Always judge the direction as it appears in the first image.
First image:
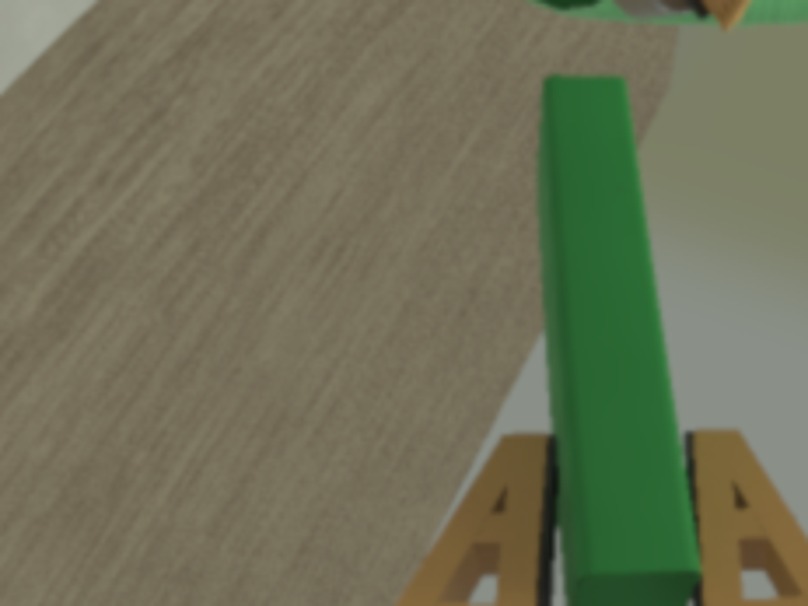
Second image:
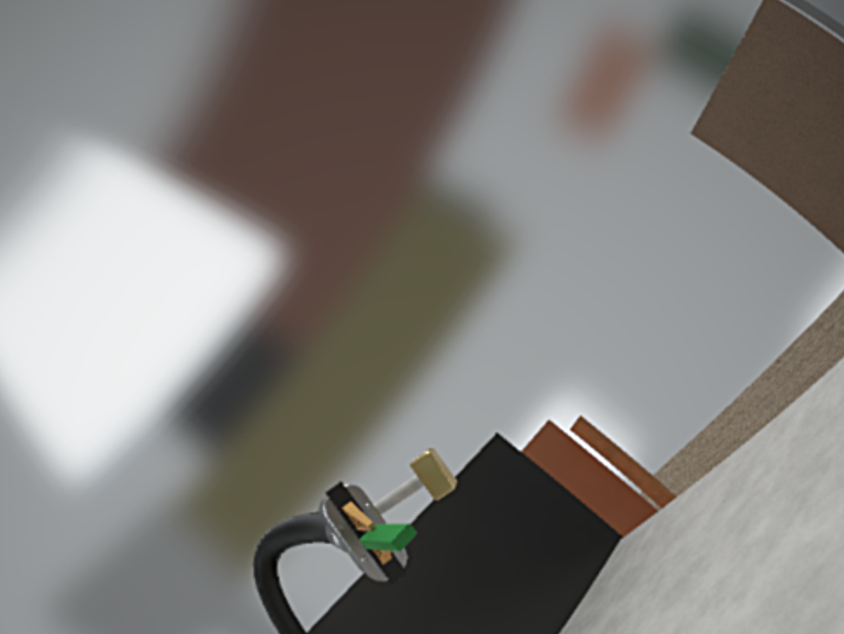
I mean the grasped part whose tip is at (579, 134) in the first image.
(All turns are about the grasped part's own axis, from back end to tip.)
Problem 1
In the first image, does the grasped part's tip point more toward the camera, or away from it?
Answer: away
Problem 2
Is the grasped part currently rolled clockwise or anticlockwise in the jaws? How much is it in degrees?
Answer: clockwise, 8.0°
